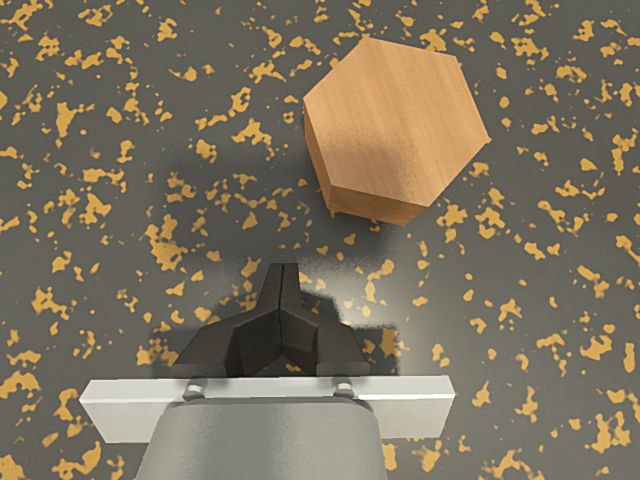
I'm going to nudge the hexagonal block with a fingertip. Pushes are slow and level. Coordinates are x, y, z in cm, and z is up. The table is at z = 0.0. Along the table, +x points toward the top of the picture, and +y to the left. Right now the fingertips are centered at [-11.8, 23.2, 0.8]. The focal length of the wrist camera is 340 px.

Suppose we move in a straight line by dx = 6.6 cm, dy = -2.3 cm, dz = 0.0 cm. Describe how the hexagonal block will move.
It slides, and turns clockwise by about 35° (seen from above).

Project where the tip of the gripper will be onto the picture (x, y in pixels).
[345, 120]

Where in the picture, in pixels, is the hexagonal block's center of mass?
[386, 139]
